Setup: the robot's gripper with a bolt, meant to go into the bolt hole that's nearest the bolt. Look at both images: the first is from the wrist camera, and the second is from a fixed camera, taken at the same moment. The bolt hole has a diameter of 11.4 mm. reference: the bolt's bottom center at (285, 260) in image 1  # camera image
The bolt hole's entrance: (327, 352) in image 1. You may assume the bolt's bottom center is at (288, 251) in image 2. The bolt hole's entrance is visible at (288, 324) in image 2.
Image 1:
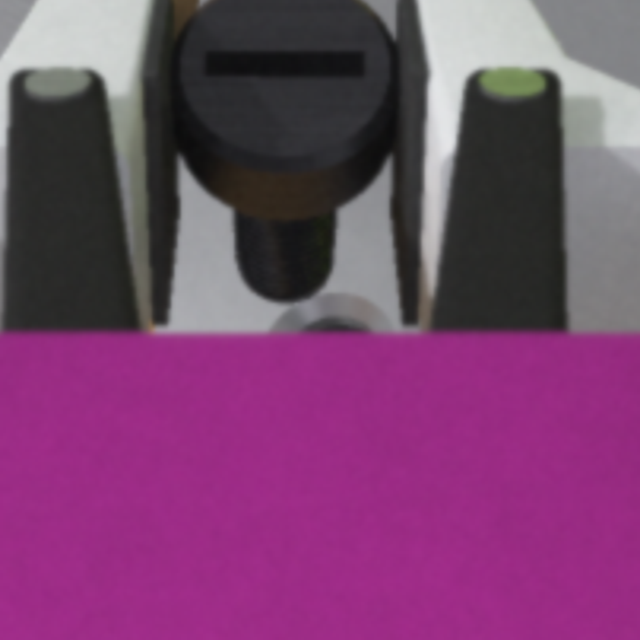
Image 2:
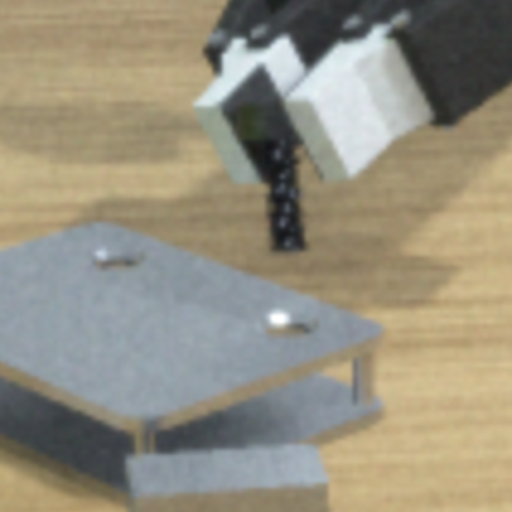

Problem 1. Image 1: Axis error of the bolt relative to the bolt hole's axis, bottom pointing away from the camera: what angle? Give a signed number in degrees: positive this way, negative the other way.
14
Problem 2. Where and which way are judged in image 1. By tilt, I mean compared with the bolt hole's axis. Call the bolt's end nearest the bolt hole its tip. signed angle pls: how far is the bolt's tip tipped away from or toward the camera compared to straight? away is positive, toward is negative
+14°
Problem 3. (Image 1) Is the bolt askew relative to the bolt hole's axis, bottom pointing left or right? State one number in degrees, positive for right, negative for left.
-10
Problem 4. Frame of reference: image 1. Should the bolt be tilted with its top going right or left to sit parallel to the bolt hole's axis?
Left
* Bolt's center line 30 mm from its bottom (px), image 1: (285, 104)
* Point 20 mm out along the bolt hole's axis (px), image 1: (281, 247)
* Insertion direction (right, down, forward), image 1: [0.25, 0.63, 0.73]
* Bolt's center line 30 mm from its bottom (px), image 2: (277, 125)
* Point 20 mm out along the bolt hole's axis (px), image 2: (286, 246)
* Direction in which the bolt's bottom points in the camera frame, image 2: [0.08, 0.99, 0.11]
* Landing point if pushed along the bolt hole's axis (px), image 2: (289, 324)
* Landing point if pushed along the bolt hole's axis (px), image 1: (327, 356)
